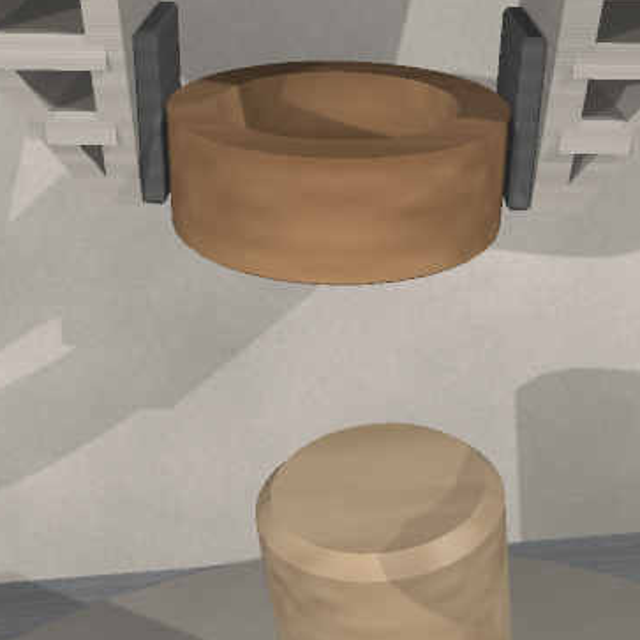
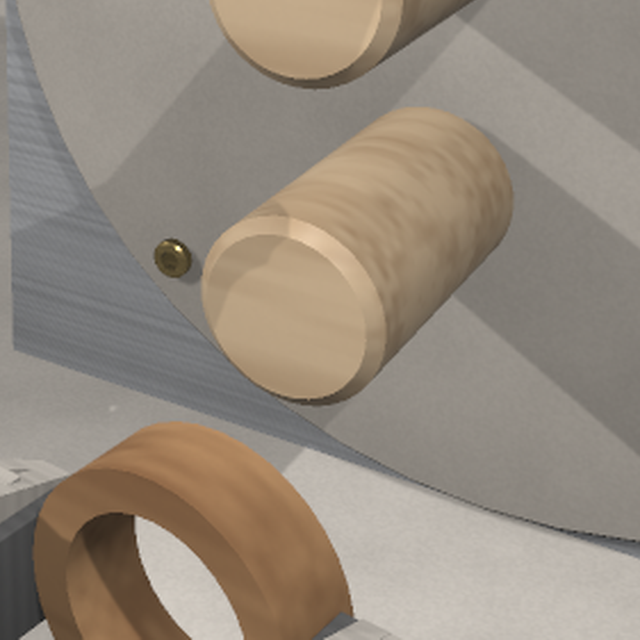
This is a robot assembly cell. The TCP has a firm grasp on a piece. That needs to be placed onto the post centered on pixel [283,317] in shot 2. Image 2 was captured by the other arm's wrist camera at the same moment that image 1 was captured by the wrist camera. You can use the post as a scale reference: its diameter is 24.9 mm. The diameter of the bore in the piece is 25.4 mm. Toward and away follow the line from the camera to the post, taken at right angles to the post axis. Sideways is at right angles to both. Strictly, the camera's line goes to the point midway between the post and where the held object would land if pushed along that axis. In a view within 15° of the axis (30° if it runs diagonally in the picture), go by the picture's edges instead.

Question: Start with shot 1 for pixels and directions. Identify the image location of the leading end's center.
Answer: (335, 216)
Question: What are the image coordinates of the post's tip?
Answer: (377, 482)
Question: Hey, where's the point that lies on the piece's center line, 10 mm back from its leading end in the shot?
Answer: (337, 128)
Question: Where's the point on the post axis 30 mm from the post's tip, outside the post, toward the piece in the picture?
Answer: (344, 200)
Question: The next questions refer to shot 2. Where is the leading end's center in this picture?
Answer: (221, 566)
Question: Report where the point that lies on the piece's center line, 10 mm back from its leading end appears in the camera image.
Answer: (168, 610)
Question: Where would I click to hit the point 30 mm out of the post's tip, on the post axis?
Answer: (159, 428)
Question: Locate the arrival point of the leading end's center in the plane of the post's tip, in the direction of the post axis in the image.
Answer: (294, 486)
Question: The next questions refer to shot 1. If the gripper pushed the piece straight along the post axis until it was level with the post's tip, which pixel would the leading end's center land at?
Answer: (353, 368)
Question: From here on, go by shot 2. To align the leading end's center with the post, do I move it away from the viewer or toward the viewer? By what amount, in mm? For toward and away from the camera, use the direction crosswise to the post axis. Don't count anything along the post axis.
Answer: 17 mm toward
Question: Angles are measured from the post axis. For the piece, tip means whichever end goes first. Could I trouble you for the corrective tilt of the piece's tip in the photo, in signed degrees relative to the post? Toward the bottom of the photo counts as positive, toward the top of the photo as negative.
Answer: -6°
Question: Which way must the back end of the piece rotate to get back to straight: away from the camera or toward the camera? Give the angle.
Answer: Toward the camera, 5°
